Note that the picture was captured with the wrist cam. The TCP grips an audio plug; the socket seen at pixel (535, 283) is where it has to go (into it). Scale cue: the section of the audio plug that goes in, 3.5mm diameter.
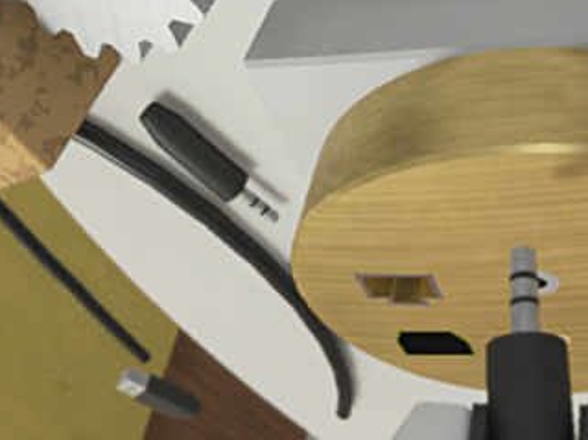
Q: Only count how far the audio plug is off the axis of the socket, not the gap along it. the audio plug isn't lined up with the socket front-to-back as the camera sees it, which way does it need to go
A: back, away from the camera
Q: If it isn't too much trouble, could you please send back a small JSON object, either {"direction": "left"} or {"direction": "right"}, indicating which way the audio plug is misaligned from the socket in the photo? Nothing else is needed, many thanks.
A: {"direction": "left"}
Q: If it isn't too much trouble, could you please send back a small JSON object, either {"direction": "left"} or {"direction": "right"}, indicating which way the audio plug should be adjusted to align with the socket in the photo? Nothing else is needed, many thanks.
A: {"direction": "right"}
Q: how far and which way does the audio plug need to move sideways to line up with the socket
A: 1.9 mm right
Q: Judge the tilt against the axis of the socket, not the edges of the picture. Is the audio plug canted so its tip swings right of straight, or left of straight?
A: Left
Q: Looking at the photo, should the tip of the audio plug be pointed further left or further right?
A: It should be pointed further right.
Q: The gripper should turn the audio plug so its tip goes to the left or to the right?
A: So the tip goes to the right.
